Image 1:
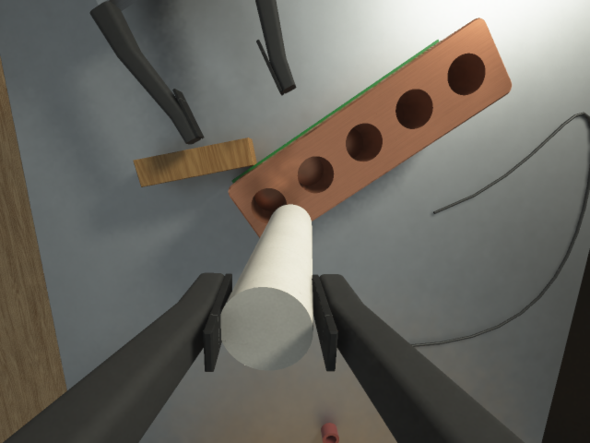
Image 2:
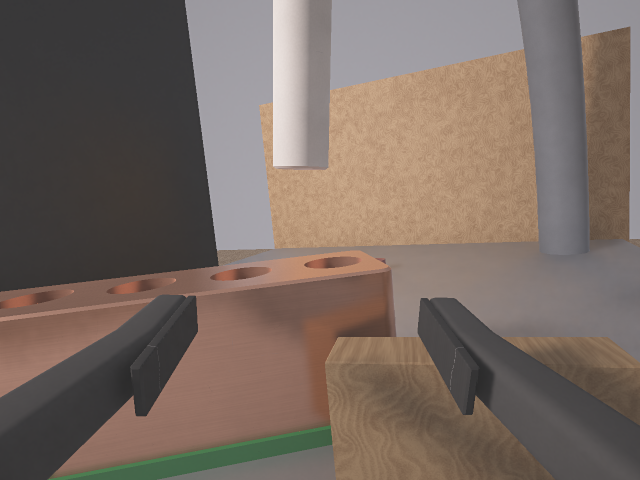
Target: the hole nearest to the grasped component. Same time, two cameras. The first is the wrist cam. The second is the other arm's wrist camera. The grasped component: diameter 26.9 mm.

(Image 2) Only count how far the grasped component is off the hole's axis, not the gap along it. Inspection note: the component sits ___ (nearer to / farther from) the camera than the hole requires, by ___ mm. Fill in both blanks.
Farther from, 9.8 mm

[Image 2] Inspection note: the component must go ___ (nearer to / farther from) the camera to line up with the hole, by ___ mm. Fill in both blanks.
Nearer to, 9.8 mm

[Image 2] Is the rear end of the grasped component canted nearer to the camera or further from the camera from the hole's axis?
Nearer

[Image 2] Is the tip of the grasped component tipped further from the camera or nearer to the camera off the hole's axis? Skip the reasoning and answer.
Further

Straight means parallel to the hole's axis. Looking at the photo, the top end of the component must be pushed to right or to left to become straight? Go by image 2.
left
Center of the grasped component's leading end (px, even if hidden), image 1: [290, 224]
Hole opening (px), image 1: [269, 206]
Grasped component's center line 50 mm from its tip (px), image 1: [284, 251]
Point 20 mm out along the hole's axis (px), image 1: [268, 211]
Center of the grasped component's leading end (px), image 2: [300, 169]
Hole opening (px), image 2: [333, 262]
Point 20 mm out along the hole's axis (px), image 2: [329, 220]
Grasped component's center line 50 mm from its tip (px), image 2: [302, 60]
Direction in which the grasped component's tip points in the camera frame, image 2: [-0.02, 0.99, 0.15]
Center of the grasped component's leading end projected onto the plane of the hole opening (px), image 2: [309, 260]
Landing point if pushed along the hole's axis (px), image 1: [287, 210]

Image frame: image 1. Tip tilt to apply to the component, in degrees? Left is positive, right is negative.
+7°

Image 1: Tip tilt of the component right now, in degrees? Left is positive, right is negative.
-7°
